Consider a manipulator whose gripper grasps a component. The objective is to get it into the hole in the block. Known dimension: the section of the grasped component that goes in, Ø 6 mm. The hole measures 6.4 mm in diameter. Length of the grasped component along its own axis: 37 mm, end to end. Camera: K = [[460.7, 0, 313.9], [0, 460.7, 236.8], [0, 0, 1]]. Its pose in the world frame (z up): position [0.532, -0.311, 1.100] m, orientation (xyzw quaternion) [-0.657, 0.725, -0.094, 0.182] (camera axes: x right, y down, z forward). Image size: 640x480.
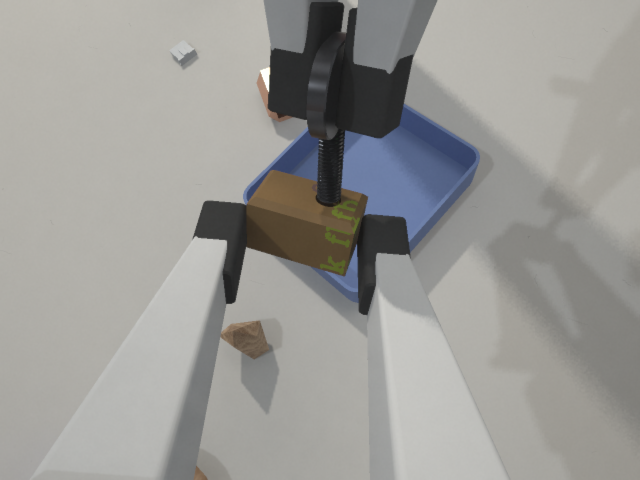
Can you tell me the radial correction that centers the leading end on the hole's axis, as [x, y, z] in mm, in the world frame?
[-0.1, 0.1, 0.1]

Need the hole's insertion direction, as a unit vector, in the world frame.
[-0.42, 0.26, -0.87]

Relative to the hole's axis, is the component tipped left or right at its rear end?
left

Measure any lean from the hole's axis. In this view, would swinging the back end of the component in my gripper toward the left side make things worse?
Yes

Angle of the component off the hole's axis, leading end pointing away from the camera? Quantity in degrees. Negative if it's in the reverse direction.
-2

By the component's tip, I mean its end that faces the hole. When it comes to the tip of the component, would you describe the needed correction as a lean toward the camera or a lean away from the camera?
Away

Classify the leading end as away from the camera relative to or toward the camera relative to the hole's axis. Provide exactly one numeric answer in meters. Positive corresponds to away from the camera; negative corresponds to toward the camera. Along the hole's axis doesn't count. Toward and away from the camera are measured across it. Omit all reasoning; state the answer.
0.000

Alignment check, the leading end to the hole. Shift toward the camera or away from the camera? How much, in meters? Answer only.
0.000 m

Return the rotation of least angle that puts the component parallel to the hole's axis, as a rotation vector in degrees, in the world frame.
[4, -2, -3]

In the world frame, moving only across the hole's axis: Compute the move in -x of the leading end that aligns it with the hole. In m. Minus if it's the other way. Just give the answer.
0.000

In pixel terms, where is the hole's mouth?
(328, 198)

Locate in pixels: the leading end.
(328, 197)

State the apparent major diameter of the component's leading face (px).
24

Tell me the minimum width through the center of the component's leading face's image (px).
13

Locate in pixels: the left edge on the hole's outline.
(315, 196)

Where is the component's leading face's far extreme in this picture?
(329, 190)

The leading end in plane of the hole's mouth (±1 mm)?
yes

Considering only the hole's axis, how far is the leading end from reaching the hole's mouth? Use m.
0.000 m

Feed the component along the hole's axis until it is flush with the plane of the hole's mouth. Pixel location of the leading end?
(328, 198)

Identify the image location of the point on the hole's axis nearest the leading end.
(328, 197)

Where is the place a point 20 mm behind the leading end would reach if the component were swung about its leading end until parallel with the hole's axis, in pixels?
(340, 123)
